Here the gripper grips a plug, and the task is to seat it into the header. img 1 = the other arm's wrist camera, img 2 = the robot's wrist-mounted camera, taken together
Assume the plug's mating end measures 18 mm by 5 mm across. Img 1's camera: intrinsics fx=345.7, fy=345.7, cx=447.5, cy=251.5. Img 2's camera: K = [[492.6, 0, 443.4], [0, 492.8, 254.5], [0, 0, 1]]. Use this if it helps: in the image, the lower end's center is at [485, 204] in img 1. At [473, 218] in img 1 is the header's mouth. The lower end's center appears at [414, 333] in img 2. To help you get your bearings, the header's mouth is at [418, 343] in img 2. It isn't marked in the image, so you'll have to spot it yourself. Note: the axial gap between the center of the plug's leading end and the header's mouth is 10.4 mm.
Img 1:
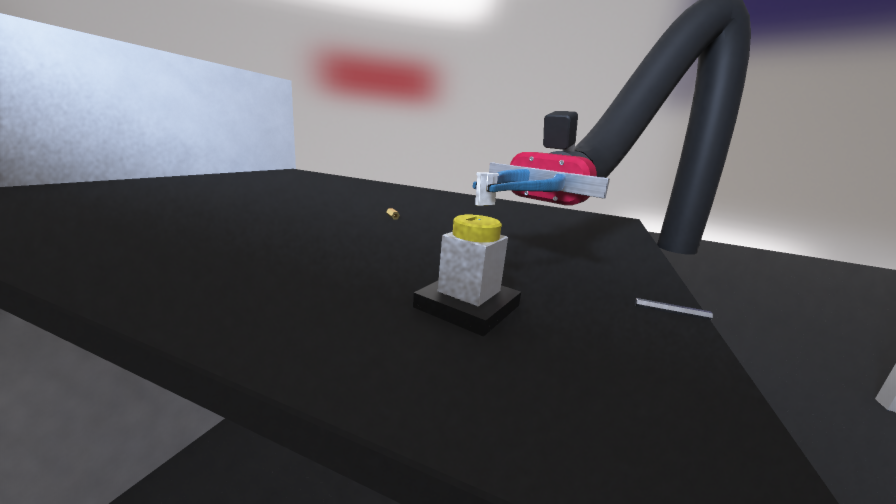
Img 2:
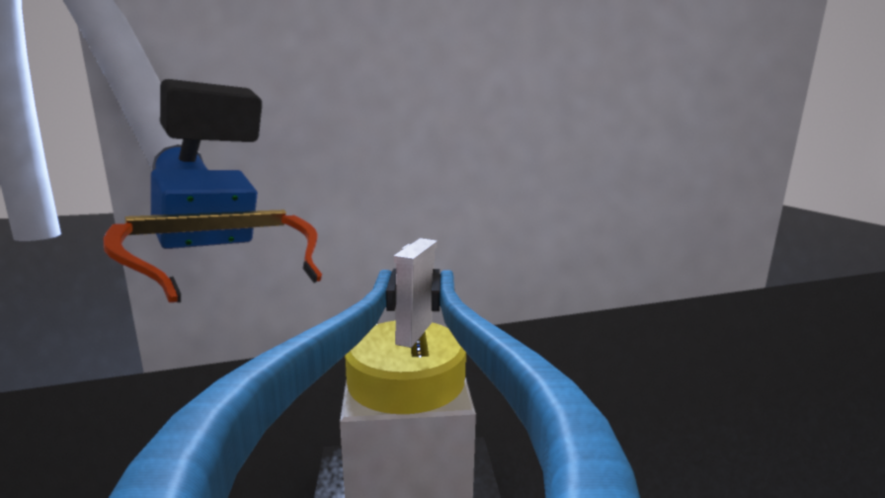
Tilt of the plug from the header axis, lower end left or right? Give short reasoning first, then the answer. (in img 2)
Lower end at [414, 333]
20 mm back along its center line: [416, 269]
If it were straight, that would be at [413, 269]
The difference has a component of 2.4 px right
At about 3.52 px/mm, that's 2.4 / 3.52 = 0.7 mm
Its top leans asin(0.7 / 20) = 2° that way, so its lower end points left
=> Left
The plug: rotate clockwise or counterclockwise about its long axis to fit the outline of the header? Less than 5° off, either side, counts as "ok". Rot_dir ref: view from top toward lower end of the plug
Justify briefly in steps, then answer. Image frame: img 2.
Across its lower end, its midline runs from [406, 332] to [422, 335]
Matched to the header, that would run from [405, 333] to [422, 333]
So it's rolled about 24° clockwise
=> Counterclockwise
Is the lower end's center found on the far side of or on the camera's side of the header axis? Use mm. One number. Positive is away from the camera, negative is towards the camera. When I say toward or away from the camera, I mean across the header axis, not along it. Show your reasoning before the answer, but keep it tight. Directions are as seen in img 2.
Img 2: lower end at [414, 333], header at [418, 343]
Img 1: lower end at [485, 204], header at [473, 218]
Let g be the gap along the axis, d the offset away from img 2's camera, and s the offset to the right in img 2
s ≈ -1.3 mm
In img 2 it looks 2.8 mm out along the axis: 0.89 g + 0.46 d = 2.8
In img 1 it looks 12.6 mm out along the axis: 0.98 g - 0.18 d + 0.11 s = 12.6
Solving: g = 10.4 mm, d = -14.1 mm
=> -14.1
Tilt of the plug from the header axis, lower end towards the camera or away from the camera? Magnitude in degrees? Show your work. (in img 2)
If it were straight, the plug would be seen about 64° from end-on
It's seen about 64° from end-on
Its top leans 64 - 64 = 0°
=> 0°
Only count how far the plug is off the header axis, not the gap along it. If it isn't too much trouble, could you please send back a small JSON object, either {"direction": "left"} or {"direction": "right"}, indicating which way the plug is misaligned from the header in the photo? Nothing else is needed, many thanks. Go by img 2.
{"direction": "left"}
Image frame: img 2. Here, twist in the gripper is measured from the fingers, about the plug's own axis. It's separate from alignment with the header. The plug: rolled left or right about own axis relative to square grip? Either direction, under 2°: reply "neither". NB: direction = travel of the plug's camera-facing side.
Left
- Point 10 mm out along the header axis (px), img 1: [474, 206]
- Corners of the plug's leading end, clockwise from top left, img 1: [474, 204], [491, 203], [495, 204], [478, 205]
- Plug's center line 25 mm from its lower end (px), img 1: [487, 174]
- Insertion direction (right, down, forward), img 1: [-0.09, 0.95, 0.31]
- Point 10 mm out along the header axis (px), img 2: [418, 315]
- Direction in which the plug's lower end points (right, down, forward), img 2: [-0.04, 0.96, 0.29]
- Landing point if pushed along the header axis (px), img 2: [414, 364]
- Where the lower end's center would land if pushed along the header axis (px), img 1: [483, 216]
